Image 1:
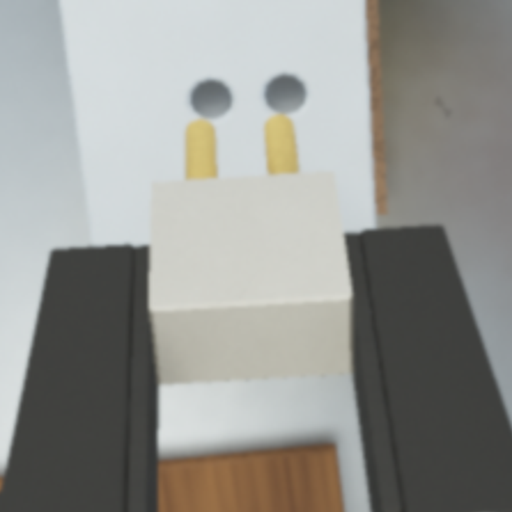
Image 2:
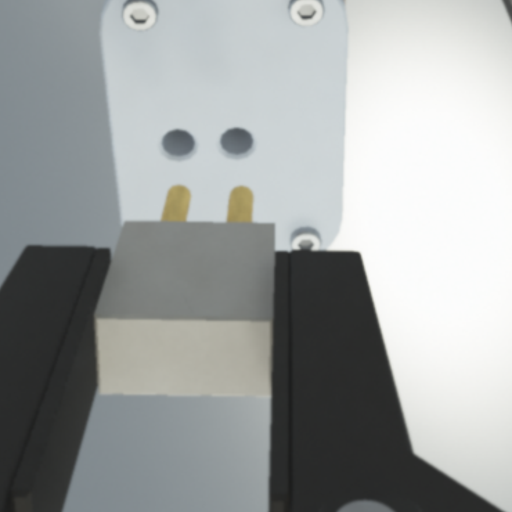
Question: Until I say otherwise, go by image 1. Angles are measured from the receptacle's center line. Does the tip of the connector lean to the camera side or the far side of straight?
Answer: It leans to the camera side, by 11°.
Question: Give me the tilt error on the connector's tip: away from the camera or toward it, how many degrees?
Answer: Toward the camera, 11°
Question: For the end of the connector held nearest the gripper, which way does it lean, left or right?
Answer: right
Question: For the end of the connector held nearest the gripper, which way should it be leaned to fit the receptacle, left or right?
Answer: left
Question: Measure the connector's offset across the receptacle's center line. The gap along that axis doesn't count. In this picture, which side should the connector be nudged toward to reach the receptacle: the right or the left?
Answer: It should be nudged toward the right.
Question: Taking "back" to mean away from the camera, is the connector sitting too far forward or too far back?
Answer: too far forward
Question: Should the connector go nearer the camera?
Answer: No
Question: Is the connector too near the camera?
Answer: Yes
